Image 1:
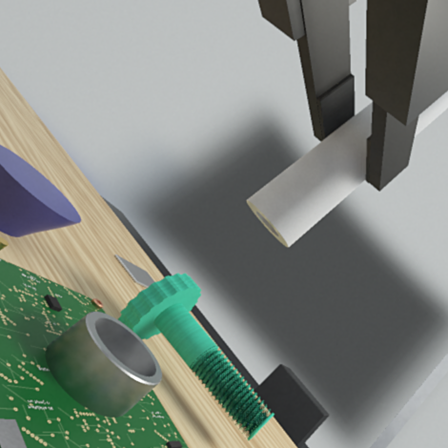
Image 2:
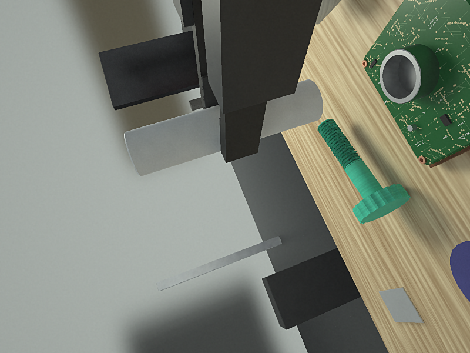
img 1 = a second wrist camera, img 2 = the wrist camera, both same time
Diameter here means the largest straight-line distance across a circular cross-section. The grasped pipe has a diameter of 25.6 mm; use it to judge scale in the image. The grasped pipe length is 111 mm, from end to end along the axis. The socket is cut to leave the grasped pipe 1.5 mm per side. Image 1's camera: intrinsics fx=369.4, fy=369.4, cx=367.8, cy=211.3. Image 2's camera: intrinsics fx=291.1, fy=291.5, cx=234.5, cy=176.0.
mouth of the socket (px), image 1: (127, 346)
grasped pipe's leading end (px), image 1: (267, 224)
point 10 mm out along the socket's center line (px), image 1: (151, 326)
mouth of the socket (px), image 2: (398, 77)
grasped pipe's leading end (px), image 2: (311, 100)
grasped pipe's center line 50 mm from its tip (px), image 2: (235, 123)
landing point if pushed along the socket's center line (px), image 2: (401, 73)
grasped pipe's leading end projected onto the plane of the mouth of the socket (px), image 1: (121, 345)
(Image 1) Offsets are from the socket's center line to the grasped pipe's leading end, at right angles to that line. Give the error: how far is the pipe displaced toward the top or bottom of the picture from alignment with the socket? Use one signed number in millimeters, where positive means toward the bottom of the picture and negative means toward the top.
-1.7 mm
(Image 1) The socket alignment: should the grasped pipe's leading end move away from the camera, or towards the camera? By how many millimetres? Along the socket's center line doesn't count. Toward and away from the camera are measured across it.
away, 3.2 mm
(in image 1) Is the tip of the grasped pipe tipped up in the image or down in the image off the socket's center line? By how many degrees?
0 deg
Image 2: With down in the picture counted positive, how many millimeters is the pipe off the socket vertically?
-1.9 mm
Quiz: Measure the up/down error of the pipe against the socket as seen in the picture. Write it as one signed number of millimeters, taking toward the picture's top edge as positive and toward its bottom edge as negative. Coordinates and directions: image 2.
+1.9 mm
